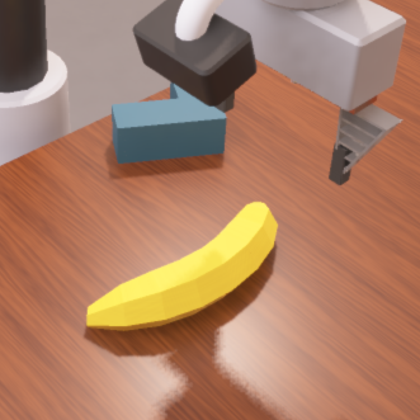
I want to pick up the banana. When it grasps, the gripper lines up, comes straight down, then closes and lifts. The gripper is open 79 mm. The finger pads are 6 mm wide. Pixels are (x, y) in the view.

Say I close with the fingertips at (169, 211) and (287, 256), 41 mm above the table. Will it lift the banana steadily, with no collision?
No
